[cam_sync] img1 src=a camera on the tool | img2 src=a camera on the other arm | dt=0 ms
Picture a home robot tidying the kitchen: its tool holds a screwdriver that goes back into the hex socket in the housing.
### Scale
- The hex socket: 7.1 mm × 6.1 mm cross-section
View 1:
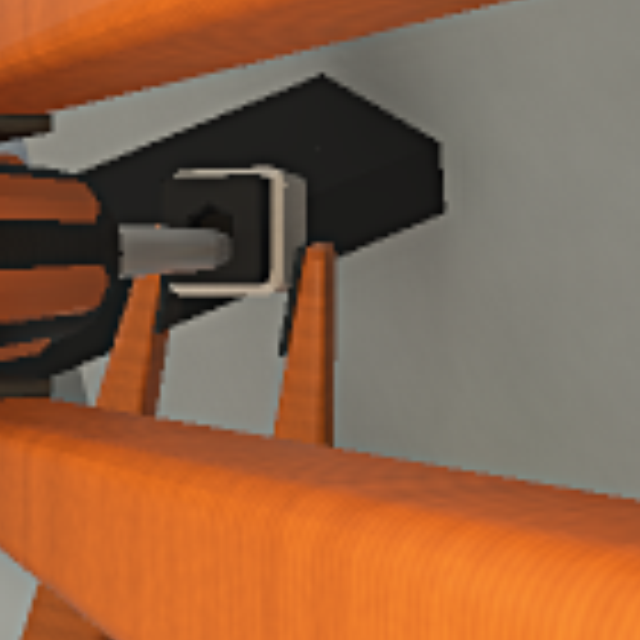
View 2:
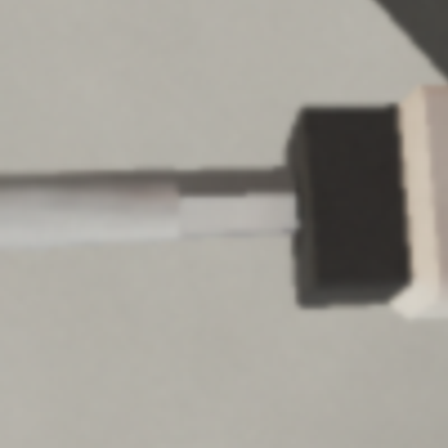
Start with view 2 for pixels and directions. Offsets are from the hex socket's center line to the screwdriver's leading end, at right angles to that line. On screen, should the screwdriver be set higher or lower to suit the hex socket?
lower
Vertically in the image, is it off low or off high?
High
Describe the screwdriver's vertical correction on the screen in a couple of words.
Move it down
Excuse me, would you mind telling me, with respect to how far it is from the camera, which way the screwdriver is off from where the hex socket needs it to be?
Too near the camera
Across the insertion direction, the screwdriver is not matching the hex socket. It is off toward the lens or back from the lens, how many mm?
Toward the lens, 2.6 mm.
